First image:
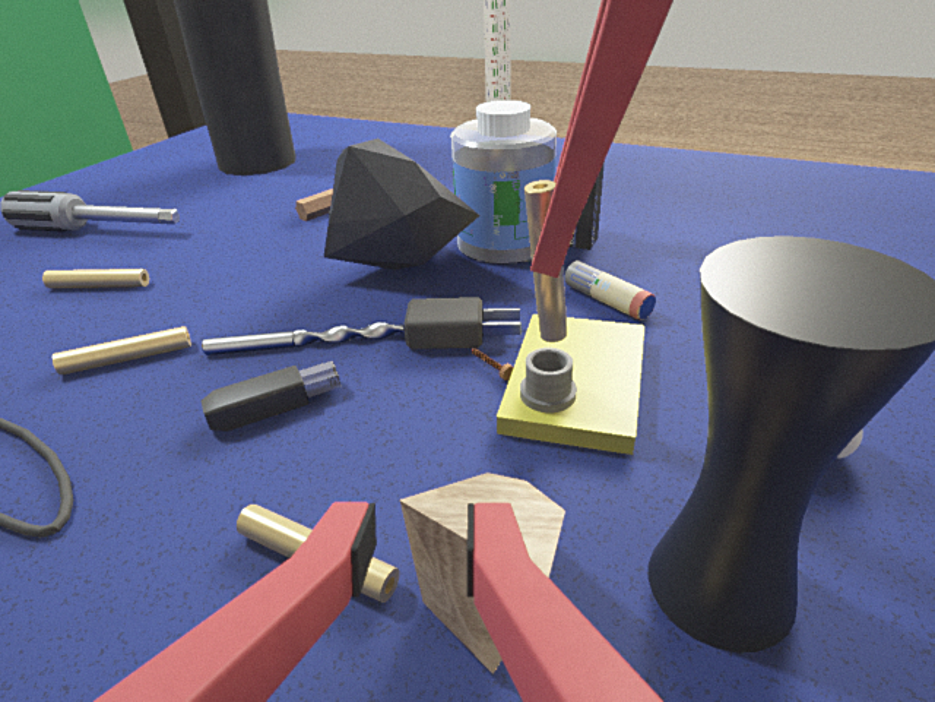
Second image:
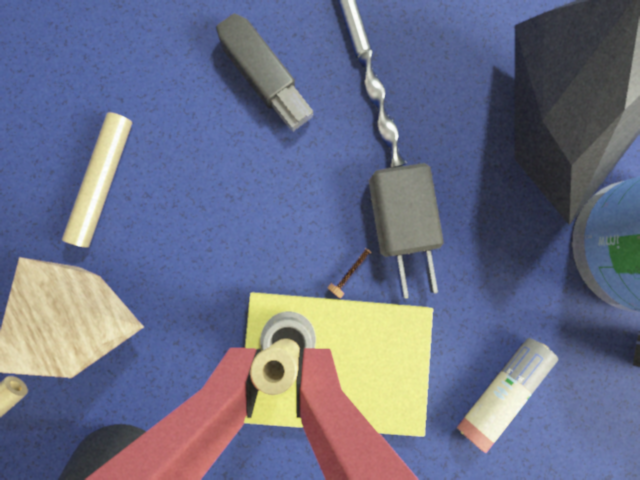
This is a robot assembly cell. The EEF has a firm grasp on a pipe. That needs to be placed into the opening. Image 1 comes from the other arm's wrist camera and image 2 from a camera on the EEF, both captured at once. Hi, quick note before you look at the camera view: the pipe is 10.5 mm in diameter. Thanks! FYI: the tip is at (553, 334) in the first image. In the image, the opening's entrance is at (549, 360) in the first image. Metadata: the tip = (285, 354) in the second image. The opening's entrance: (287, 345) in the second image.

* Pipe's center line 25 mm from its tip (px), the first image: (548, 276)
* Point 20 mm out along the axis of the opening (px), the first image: (551, 316)
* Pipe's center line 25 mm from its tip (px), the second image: (281, 359)
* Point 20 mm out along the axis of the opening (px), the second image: (284, 354)
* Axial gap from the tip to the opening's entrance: 12.2 mm
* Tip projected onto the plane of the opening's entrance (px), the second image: (286, 348)
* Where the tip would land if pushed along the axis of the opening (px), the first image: (552, 361)
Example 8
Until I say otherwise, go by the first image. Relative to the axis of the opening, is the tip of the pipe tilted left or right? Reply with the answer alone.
Right
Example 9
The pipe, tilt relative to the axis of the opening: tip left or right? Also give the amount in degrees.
6 degrees right
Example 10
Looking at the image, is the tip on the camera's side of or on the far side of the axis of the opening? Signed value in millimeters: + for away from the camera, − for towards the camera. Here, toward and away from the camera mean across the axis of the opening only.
-0.2
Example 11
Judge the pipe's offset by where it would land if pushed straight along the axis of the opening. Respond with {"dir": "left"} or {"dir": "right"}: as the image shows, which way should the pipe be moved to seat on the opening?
{"dir": "left"}
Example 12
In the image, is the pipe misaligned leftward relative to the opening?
No
